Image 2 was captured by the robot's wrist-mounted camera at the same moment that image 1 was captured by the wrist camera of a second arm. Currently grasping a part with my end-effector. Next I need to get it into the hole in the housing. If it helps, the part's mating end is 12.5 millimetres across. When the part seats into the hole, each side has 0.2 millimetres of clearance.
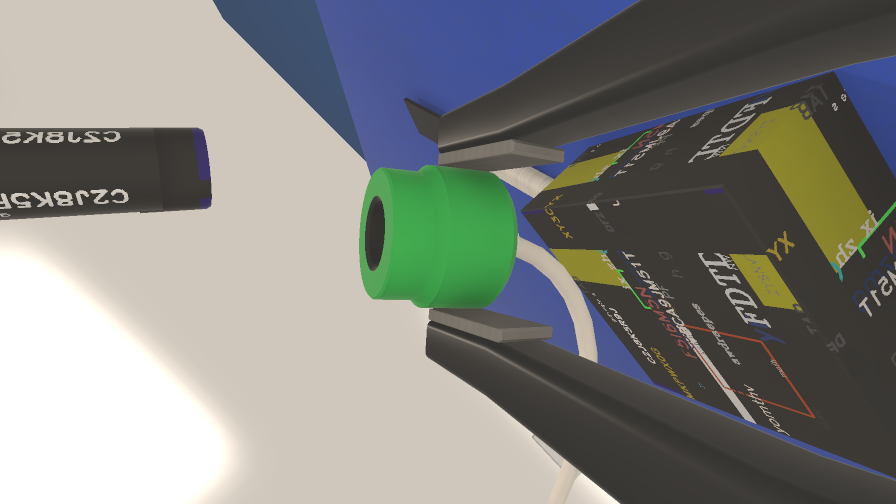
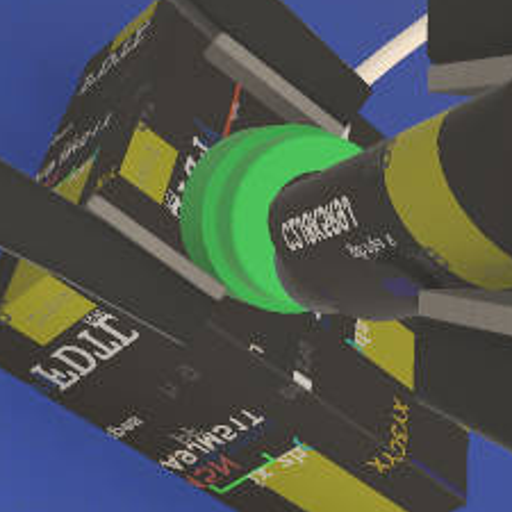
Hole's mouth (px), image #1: [374, 233]
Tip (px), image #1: [206, 168]
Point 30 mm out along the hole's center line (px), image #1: [197, 222]
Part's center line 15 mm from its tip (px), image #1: [91, 172]
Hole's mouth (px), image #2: [317, 221]
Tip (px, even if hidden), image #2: [324, 260]
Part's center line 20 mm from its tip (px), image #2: [395, 237]
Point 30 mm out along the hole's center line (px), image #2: [406, 232]
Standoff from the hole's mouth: 29 mm
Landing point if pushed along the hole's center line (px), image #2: [249, 245]
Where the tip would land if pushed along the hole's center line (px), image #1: [385, 186]
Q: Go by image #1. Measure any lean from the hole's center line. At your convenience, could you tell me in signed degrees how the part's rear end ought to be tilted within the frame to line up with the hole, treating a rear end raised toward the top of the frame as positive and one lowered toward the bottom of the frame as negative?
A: +8°
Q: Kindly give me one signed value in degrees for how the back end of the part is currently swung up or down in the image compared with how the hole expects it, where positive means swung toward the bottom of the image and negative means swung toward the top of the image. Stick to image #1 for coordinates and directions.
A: +8°
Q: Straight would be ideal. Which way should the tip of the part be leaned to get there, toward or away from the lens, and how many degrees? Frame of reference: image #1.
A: Toward the lens, 7°
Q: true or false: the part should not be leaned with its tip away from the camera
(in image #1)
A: true
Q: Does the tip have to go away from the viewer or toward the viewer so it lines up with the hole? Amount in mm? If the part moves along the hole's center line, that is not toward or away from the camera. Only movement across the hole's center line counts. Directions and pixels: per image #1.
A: 6 mm away
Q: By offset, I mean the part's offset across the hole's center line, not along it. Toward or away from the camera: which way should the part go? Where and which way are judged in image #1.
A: Away from the camera
